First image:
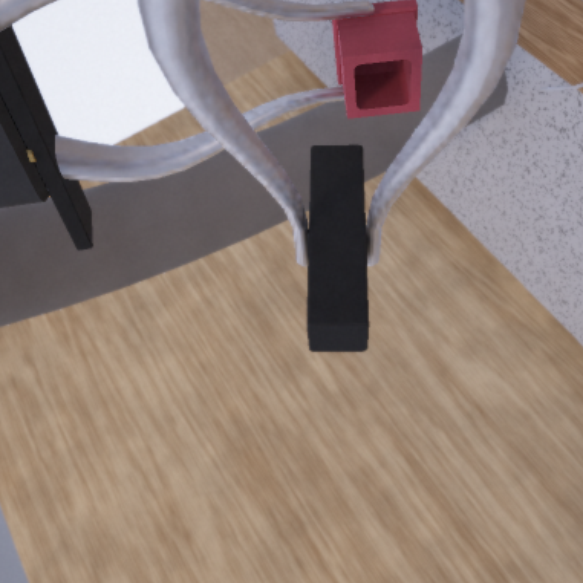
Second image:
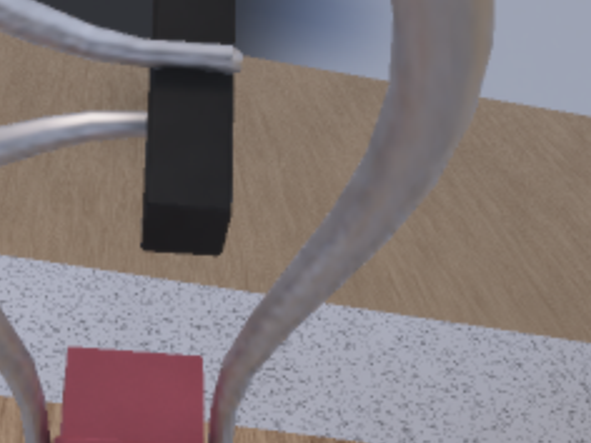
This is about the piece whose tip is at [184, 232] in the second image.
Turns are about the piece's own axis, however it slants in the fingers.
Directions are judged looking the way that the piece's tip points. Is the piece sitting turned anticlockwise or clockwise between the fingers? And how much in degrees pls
0°
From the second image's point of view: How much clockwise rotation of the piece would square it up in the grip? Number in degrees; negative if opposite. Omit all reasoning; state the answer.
0
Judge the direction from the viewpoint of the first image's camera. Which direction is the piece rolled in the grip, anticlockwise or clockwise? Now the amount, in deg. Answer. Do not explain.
0°
